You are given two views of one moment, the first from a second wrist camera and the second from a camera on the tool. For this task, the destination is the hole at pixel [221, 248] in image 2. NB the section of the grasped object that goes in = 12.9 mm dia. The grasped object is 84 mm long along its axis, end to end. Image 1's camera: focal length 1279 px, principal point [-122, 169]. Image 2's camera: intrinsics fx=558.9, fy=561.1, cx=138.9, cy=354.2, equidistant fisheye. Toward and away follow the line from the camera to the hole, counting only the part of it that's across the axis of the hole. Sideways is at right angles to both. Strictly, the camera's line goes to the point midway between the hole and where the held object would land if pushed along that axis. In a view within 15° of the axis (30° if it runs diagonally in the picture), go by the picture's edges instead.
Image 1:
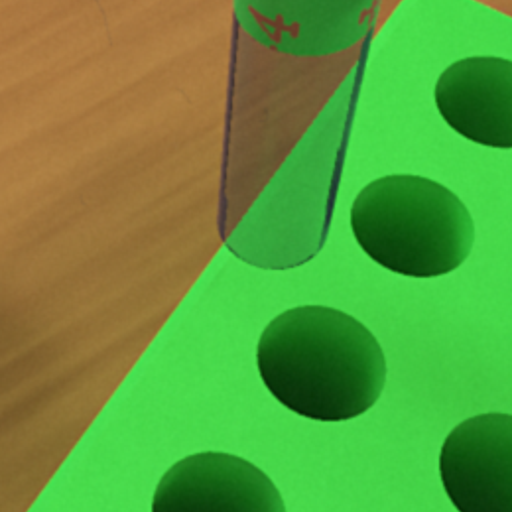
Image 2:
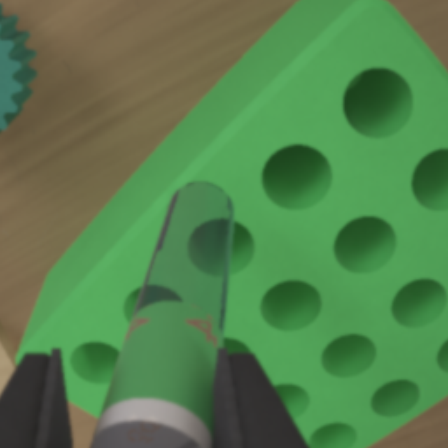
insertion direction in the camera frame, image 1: [0.08, 0.53, 0.85]
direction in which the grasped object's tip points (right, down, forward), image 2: [0.18, -0.63, 0.76]
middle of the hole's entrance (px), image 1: [321, 361]
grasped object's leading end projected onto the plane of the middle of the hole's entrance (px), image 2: [201, 190]
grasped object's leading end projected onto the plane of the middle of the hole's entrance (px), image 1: [258, 262]
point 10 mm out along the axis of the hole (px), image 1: [339, 326]
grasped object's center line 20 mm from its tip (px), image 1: [285, 132]
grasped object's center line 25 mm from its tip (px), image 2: [188, 276]
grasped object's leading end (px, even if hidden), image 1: [271, 226]
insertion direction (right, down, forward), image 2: [0.08, -0.66, 0.75]
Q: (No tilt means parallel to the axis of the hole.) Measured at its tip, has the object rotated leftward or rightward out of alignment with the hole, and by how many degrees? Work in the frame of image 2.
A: Rightward, 5°
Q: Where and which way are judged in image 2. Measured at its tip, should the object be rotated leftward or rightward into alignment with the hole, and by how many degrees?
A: Leftward, 5°
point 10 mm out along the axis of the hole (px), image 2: [222, 272]
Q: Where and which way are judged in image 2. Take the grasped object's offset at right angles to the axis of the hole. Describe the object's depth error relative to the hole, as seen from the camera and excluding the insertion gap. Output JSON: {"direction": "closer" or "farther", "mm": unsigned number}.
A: {"direction": "closer", "mm": 14}
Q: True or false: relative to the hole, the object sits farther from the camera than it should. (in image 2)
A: False
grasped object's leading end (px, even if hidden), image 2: [201, 210]
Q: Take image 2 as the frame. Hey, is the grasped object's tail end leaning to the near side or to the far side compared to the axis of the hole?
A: near side
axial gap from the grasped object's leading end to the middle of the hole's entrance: 9 mm
